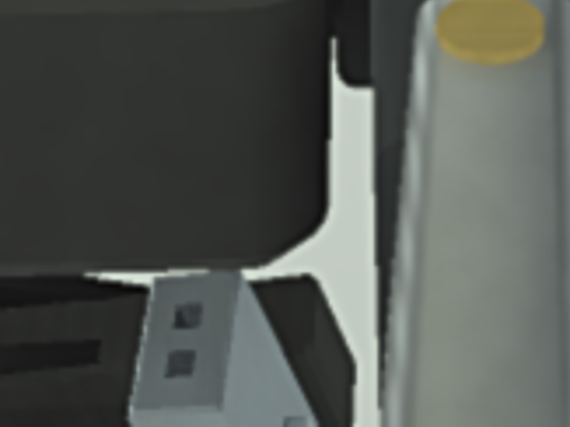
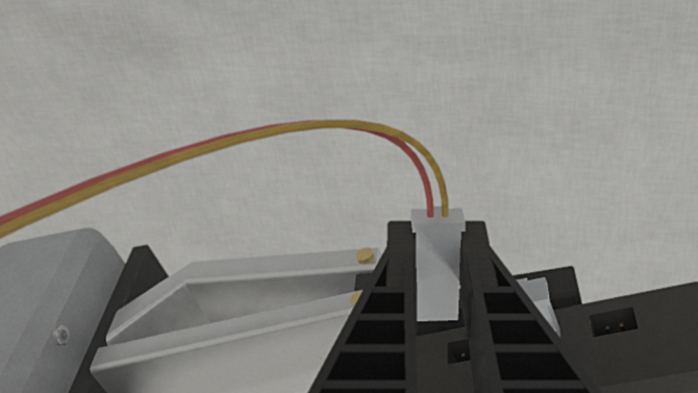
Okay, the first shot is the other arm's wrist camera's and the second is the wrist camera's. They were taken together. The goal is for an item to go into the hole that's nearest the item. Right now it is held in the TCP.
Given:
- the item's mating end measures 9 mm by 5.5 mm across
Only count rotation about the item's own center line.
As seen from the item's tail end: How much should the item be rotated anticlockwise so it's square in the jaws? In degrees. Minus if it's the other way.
-2

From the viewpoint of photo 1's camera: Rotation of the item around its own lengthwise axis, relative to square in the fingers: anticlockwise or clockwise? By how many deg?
Clockwise, 2°

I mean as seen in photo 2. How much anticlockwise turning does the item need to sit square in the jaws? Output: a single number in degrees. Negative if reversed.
-2
